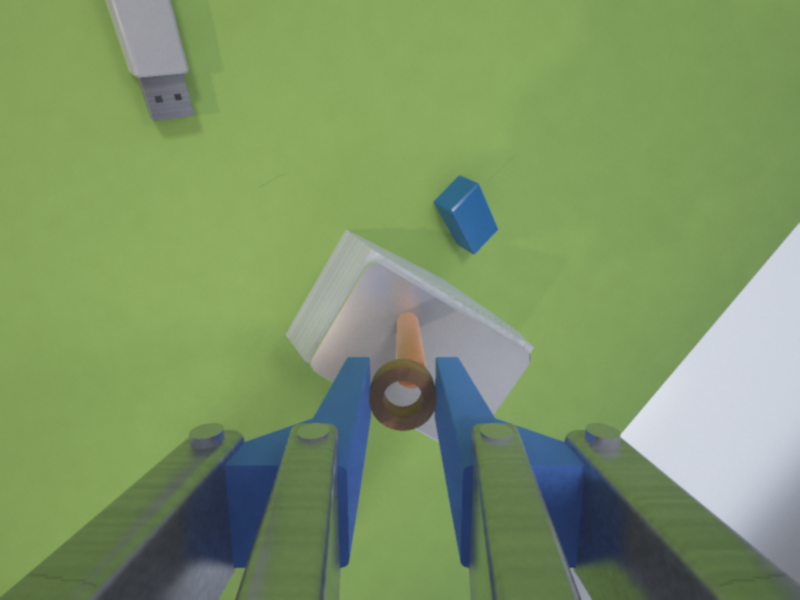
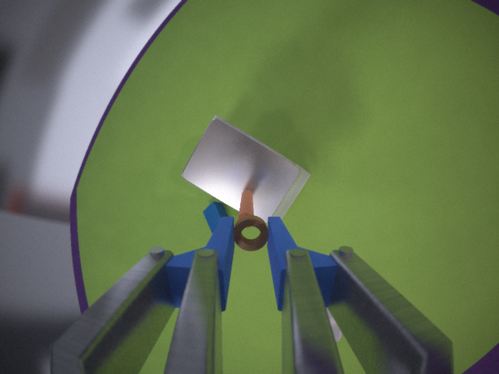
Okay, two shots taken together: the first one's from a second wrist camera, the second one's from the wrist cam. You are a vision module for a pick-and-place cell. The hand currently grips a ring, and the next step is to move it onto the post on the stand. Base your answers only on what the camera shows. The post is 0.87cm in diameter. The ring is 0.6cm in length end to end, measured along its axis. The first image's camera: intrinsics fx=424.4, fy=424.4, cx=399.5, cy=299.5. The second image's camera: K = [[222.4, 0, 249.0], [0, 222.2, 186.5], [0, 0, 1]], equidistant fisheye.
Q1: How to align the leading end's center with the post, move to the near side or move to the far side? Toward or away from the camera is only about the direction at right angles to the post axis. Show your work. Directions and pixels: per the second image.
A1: The second image: leading end at (250, 230), post at (246, 221)
The first image: leading end at (402, 388), post at (411, 376)
Let g be the gap along the axis, d the offset away from the second image's camera, and s the offset to the right in the second image
s ≈ 2.5 mm
In the second image it looks 4.2 mm out along the axis: 0.34 g + 0.94 d - 0.03 s = 4.2
In the first image it looks 2.9 mm out along the axis: 0.36 g - 0.93 d - 0.08 s = 2.9
Solving: g = 10.5 mm, d = 0.7 mm
=> near side
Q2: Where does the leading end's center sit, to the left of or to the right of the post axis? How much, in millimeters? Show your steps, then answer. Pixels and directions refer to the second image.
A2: Leading end at (250, 230), post at (246, 221)
Gap along the axis ≈ 10.4 mm
Pushed straight on, it lands at (250, 222)
Its miss has a component of 4.8 px right
Scale that way ≈ 1.92 px/mm
Offset = 4.8 / 1.92 = 2.5 mm
=> right, 2.5 mm
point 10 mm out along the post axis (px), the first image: (412, 390)
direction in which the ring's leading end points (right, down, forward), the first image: [0.00, -0.19, 0.98]
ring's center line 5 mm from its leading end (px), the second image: (250, 234)
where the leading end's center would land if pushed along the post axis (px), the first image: (402, 373)
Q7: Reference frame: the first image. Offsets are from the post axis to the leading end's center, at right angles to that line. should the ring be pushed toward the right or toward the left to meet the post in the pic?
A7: toward the right
